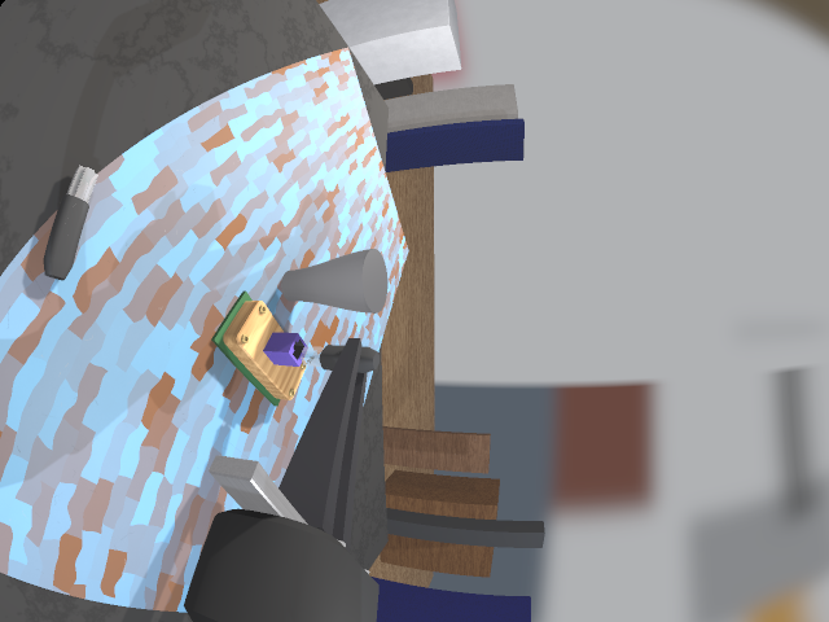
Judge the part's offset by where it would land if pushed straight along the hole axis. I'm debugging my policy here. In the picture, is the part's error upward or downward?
Downward

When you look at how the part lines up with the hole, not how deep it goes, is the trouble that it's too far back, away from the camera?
No

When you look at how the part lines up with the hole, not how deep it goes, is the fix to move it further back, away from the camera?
Yes
